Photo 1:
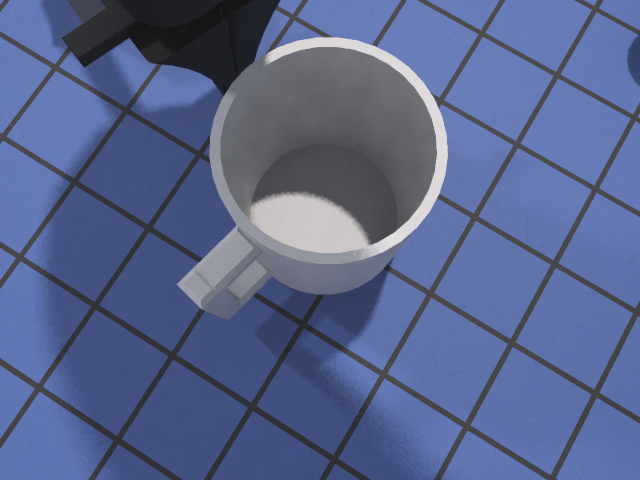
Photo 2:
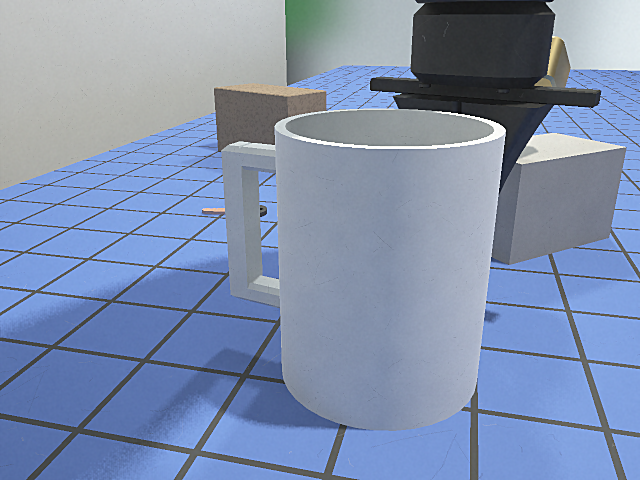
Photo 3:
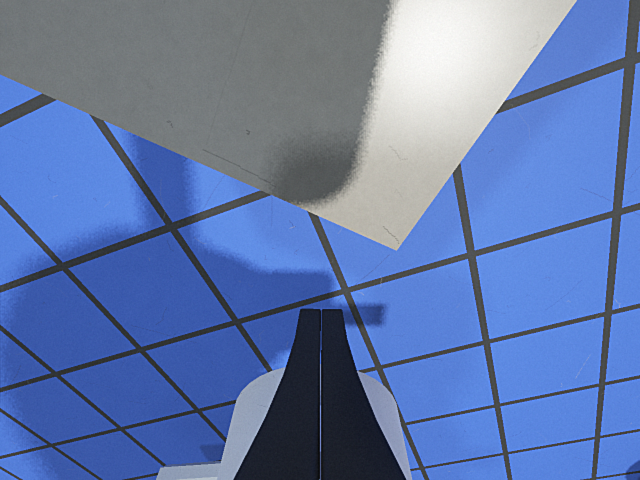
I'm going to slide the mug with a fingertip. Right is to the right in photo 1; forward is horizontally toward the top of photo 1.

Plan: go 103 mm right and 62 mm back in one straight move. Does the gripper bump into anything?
Yes
